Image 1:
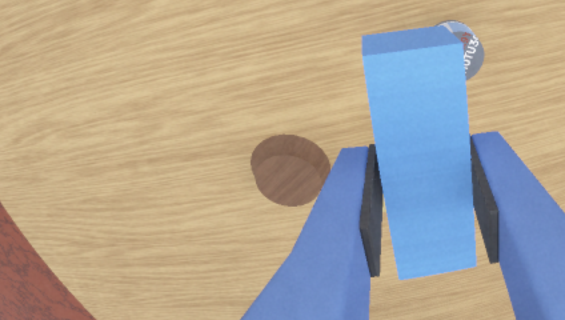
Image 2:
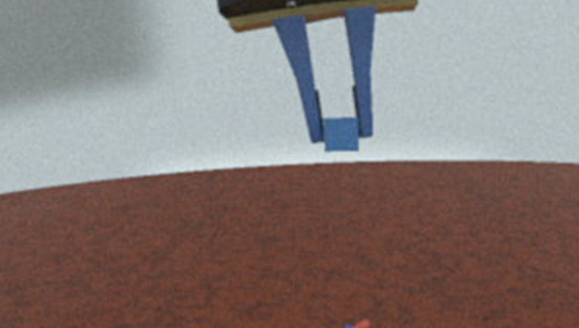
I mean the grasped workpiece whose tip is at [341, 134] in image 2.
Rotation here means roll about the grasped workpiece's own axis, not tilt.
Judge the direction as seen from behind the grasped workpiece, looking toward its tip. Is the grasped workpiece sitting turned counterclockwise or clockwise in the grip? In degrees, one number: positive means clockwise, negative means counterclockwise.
-5
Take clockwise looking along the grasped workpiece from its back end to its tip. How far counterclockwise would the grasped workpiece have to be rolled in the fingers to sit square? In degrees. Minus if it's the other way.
-5
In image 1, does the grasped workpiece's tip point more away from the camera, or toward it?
Away
